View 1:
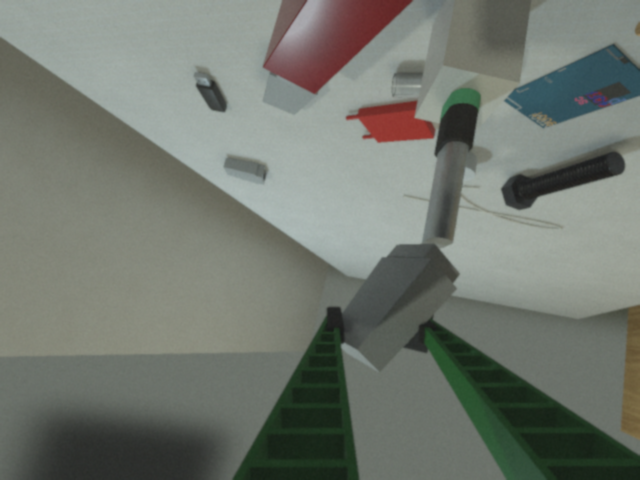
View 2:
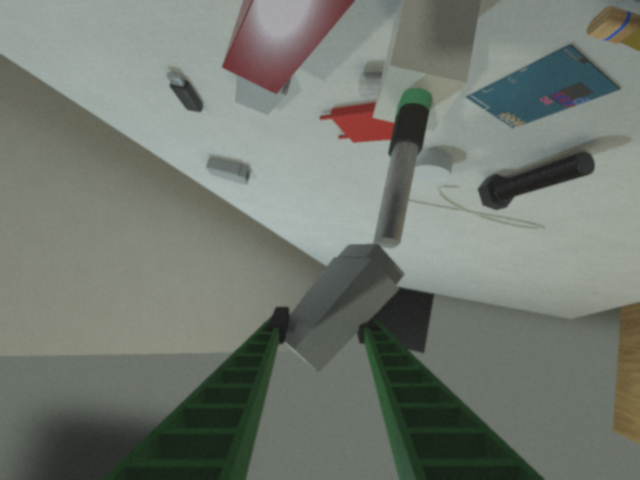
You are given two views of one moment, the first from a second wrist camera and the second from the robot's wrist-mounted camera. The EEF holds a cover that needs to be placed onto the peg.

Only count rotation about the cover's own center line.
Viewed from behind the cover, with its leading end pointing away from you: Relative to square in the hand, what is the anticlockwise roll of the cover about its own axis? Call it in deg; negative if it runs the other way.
-29

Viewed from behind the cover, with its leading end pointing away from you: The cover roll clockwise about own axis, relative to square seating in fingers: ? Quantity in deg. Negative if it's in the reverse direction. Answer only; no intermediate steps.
29

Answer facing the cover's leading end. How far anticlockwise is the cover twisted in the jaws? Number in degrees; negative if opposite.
29

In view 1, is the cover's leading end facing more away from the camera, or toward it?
Away
